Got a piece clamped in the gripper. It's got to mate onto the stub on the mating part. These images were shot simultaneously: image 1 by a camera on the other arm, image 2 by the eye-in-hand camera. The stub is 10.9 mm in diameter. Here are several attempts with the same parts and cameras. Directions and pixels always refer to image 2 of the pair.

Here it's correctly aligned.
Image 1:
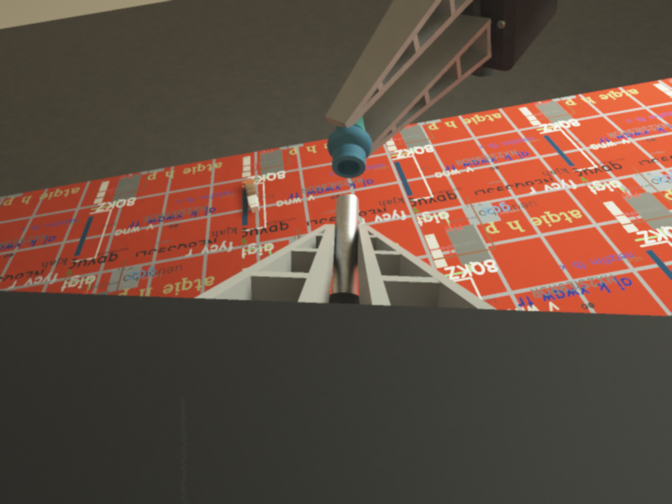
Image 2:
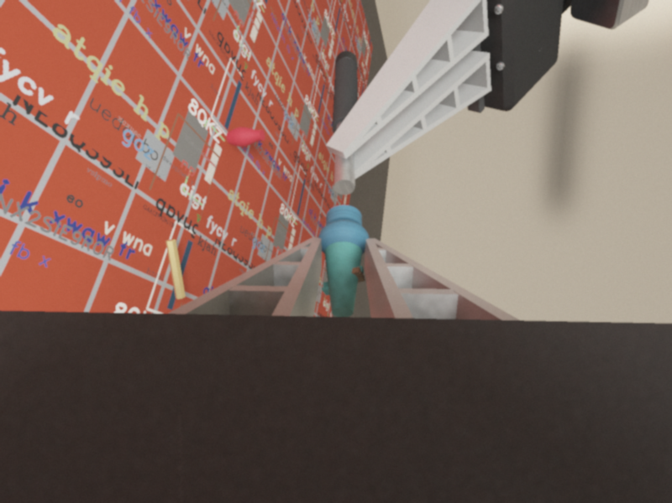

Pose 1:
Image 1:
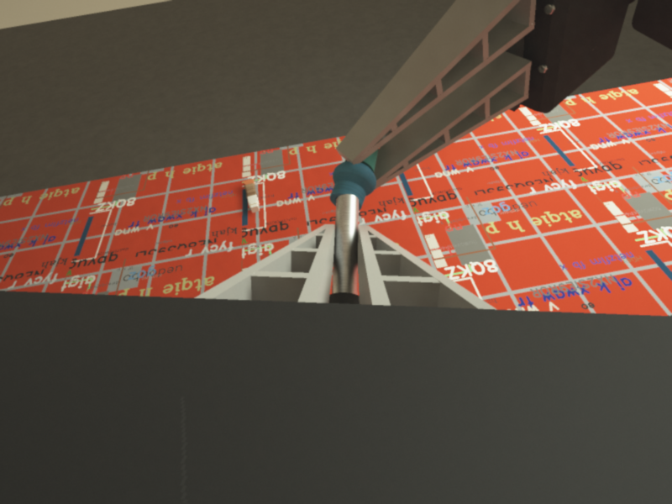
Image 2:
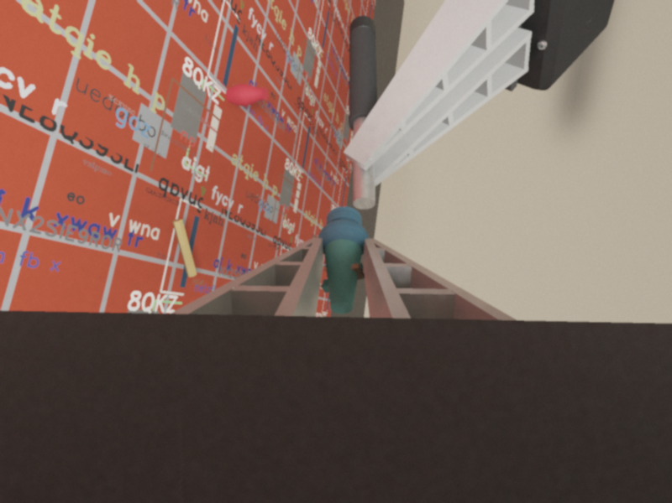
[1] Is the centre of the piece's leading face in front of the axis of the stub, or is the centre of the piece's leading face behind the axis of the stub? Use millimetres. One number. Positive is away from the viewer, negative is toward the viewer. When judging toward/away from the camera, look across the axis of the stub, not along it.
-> +4.6
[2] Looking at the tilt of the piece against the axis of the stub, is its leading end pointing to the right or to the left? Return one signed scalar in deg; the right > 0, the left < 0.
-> 0
